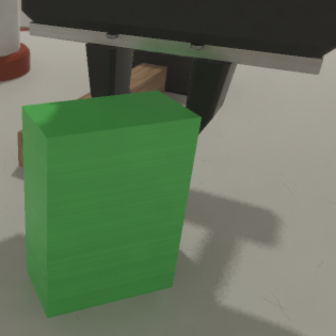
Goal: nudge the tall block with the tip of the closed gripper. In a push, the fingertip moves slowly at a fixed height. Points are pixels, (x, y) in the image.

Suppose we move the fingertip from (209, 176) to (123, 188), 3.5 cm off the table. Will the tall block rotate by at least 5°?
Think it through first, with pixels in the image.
In the image, it goes mostly left.
The center of mass is at (103, 203).
The push's line passes above the center of mass.
Pushing left, above the center of mass, turns it counterclockwise.
Answer: Yes
